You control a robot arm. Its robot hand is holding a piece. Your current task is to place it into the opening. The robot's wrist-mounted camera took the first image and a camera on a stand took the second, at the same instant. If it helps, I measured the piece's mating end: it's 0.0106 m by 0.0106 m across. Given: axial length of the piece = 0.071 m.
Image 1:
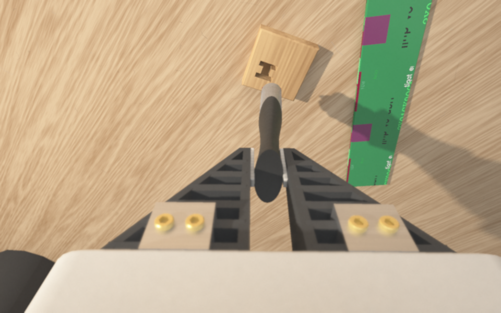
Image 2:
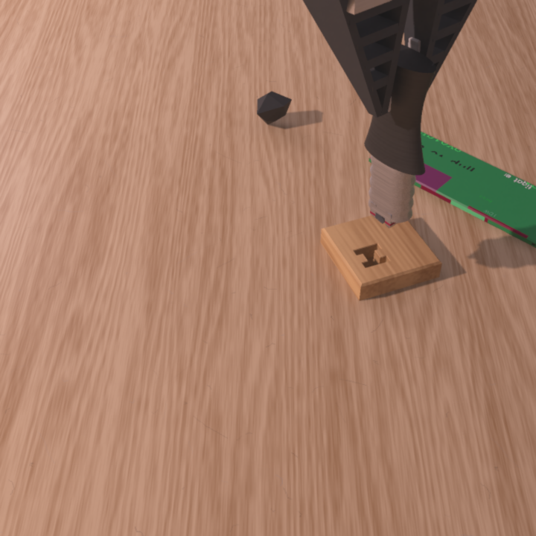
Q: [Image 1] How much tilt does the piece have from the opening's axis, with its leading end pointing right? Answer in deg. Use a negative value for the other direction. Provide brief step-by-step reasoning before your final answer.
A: Leading end at [271, 92]
50 mm back along its center line: [269, 145]
If it were straight, that would be at [272, 148]
The difference has a component of 3.3 px left
At about 2.27 px/mm, that's 3.3 / 2.27 = 1.5 mm
Its back end leans asin(1.5 / 50) = 2° that way, so its leading end points right
=> 2
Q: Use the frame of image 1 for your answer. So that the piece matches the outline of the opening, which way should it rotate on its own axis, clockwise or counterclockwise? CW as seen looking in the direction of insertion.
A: Clockwise
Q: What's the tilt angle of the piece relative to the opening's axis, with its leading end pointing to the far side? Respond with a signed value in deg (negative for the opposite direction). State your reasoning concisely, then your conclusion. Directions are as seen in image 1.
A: If it were straight, the piece would be seen about 29° from end-on
It's seen about 27° from end-on
Its back end leans 29 - 27 = 2° to the near side, so its leading end points to the far side
=> 2
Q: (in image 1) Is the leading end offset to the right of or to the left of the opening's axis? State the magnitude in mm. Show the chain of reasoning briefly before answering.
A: Leading end at [271, 92], opening at [266, 71]
Gap along the axis ≈ 18.3 mm
Pushed straight in, it lands at [270, 78]
Its miss has a component of 4.7 px right
Scale that way ≈ 1.63 px/mm
Offset = 4.7 / 1.63 = 2.9 mm
=> Right, 2.9 mm
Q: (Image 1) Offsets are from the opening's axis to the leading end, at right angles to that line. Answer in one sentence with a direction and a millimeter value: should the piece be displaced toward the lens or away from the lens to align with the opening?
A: It should be displaced 4.2 mm toward the lens.
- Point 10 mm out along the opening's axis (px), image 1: [266, 79]
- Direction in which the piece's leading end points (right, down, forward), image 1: [0.07, -0.63, 0.77]
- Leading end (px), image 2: [389, 222]
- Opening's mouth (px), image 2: [371, 255]
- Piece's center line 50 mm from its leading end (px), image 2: [397, 111]
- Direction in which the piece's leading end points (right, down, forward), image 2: [0.05, 0.72, 0.69]
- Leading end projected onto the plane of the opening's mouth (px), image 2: [384, 257]
